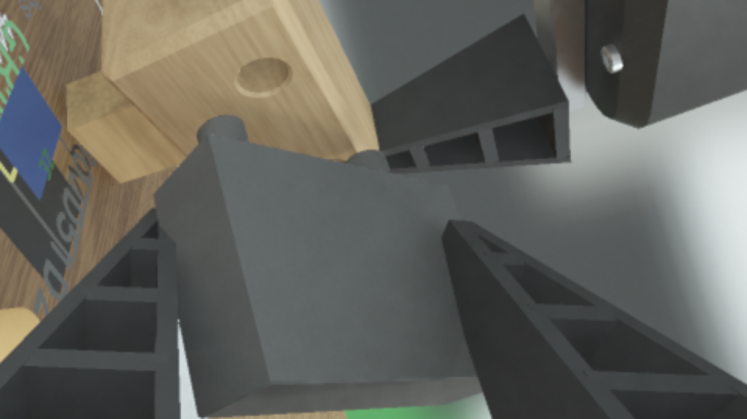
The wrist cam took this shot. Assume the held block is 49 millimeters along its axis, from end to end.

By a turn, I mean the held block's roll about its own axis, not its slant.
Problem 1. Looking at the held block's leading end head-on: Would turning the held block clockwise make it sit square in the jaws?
yes

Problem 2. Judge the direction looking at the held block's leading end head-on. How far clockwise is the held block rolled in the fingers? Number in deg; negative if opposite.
-28

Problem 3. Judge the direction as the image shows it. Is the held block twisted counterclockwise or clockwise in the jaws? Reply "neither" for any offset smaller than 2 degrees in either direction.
clockwise

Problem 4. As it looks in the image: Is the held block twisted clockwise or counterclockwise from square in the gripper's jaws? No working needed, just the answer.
clockwise
